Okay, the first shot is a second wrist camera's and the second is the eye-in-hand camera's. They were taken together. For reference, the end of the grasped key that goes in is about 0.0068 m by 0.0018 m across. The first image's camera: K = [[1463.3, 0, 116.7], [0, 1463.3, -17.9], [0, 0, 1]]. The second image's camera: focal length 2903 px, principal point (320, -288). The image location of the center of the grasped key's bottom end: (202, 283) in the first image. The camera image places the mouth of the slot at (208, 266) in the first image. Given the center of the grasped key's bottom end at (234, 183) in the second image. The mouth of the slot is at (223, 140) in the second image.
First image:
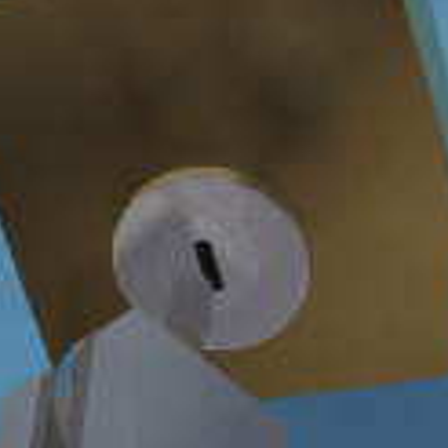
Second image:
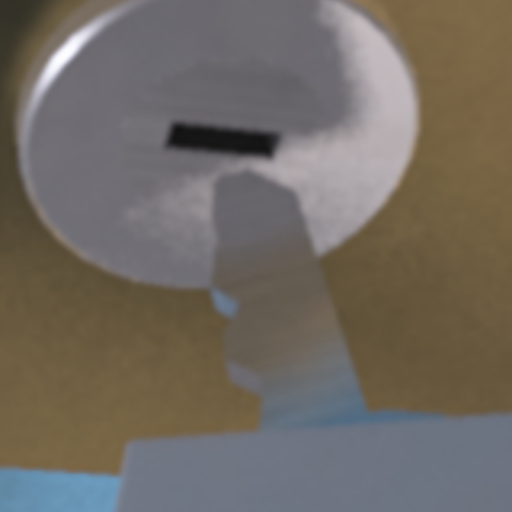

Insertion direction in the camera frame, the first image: [0.22, -0.34, 0.92]
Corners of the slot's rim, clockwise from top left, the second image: (171, 120), (282, 132), (273, 159), (162, 147)
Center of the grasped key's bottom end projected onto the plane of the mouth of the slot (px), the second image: (224, 139)
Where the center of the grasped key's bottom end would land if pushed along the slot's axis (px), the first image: (208, 265)
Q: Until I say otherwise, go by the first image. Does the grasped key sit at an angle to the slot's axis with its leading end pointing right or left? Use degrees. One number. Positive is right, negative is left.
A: 1
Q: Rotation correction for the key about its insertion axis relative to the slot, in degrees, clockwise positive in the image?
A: +26
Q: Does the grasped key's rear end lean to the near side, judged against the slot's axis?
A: Yes
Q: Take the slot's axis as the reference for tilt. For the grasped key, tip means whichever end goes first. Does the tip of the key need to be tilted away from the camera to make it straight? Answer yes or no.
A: no
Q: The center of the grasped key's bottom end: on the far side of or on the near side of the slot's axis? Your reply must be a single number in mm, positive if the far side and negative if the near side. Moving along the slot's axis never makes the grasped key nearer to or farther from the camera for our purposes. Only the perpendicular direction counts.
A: 0.0
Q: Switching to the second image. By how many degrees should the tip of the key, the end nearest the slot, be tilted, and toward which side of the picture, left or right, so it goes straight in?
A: 3° to the right
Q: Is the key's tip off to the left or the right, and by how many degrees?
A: The left, 3°
